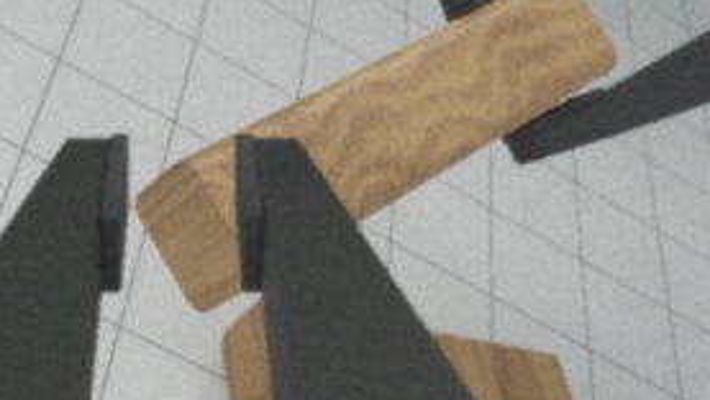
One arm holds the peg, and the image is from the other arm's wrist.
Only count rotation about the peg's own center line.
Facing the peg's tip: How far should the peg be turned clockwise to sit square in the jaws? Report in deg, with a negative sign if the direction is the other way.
8

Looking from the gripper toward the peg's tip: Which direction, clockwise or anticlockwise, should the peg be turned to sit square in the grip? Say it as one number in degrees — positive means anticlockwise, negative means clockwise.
8

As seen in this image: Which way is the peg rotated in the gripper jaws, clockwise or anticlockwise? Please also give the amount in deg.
8° anticlockwise

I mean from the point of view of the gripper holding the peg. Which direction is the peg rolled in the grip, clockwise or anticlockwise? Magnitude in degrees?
8° clockwise
